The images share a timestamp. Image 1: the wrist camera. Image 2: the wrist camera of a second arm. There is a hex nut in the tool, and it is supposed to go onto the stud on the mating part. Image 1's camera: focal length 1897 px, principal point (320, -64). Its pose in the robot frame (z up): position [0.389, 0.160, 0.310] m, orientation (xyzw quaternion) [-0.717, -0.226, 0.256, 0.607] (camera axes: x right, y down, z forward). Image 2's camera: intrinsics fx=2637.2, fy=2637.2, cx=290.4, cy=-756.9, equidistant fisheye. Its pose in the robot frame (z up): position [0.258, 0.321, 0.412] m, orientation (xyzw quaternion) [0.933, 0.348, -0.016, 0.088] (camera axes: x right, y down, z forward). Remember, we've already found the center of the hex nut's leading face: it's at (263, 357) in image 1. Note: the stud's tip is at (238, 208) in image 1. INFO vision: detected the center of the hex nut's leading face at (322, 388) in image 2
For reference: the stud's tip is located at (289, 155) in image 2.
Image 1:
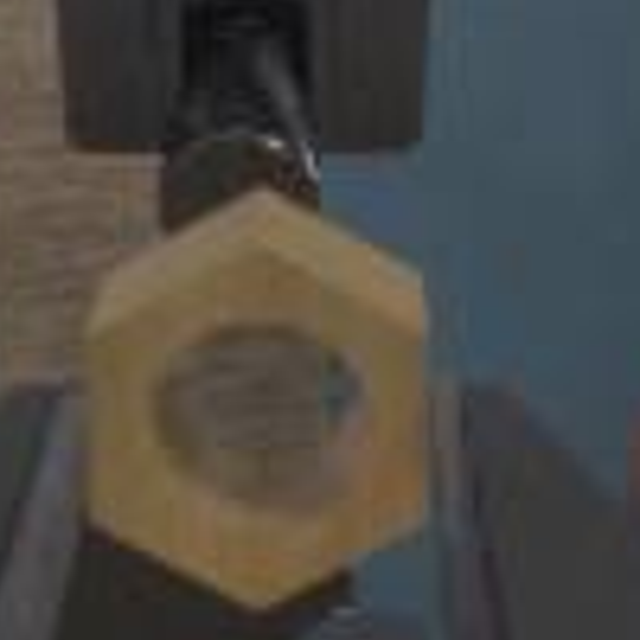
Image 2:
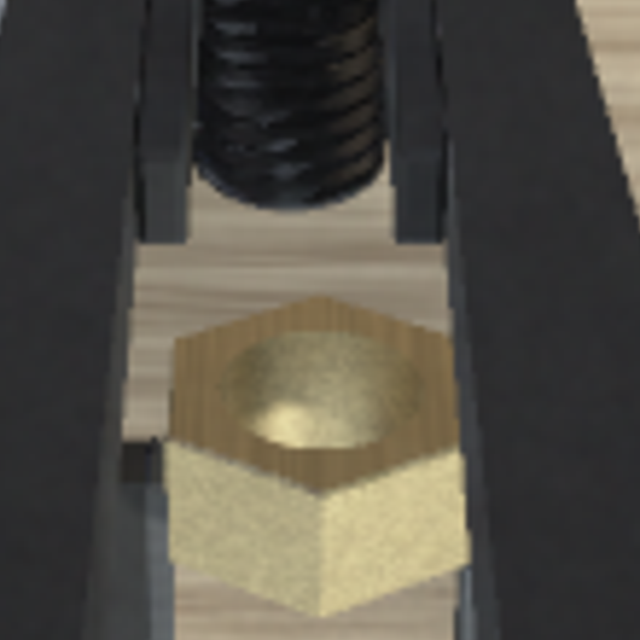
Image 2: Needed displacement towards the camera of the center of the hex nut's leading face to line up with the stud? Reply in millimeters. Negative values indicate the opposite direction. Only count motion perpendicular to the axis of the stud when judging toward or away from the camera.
+0.8
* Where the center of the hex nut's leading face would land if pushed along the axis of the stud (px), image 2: (324, 147)
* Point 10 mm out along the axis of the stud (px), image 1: (234, 272)
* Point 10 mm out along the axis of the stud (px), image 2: (289, 281)
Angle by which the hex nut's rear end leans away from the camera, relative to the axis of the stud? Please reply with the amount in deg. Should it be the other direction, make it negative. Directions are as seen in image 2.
-6
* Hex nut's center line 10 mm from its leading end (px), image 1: (258, 429)
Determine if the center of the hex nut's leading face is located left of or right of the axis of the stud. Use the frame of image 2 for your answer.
Right
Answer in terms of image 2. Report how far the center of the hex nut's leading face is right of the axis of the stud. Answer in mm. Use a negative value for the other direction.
+2.0
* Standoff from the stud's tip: 19.9 mm
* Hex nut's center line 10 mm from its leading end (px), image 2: (319, 506)
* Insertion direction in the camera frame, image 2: [0.00, -0.95, -0.31]
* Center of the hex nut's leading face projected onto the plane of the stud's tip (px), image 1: (267, 217)
